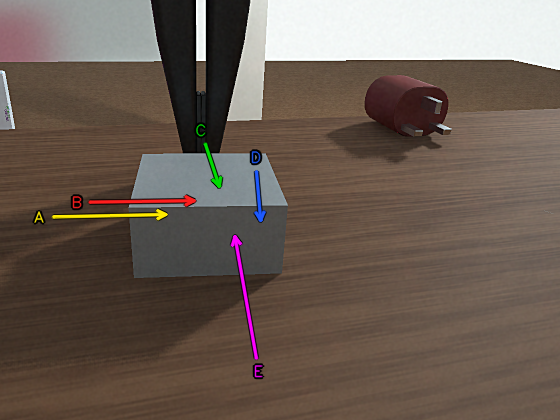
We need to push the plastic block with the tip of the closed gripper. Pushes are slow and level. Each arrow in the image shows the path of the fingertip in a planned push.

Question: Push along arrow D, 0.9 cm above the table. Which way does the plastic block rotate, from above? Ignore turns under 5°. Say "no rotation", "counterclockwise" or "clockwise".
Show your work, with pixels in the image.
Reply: The push goes from [256, 171] to [260, 220].
In the image, it goes mostly down.
The center of mass is at [206, 208]. Projected to the push's height, it's at [206, 220].
The push's line passes right of the center of mass.
Pushing down, right of the center of mass, turns it clockwise.
Answer: clockwise
